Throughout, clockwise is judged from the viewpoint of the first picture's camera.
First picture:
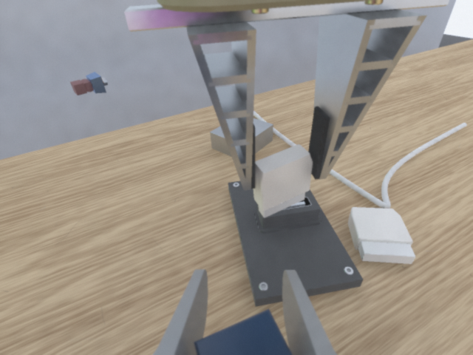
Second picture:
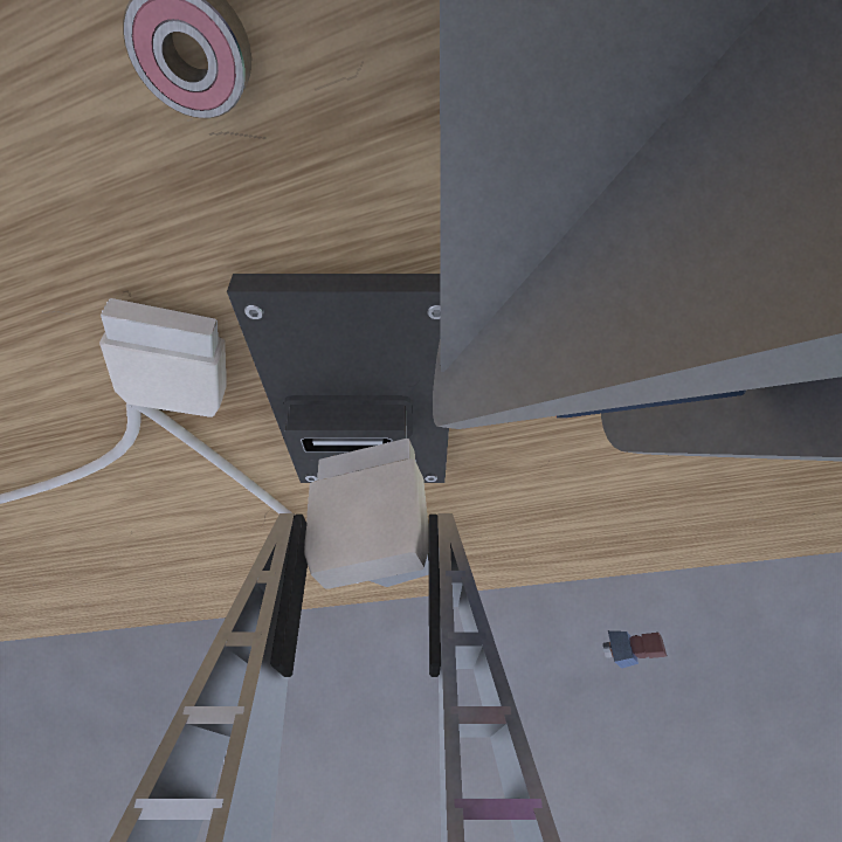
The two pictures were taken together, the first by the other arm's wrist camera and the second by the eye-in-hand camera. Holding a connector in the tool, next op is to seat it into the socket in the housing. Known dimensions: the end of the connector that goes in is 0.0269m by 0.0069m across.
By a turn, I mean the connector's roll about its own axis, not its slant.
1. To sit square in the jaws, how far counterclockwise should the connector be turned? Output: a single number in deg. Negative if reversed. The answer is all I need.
-15
